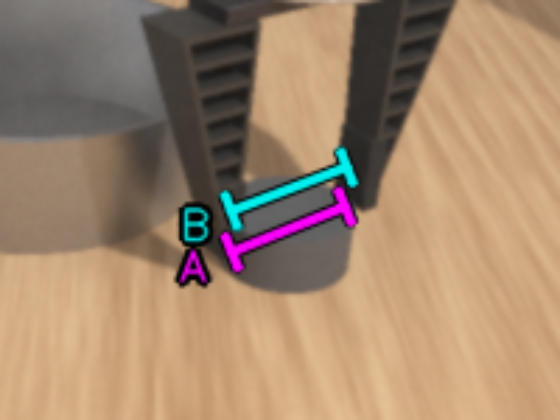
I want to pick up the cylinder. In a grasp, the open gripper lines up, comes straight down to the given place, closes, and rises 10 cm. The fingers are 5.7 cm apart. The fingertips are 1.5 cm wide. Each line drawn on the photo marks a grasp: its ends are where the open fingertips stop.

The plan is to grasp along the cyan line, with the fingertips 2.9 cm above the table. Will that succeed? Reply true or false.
false
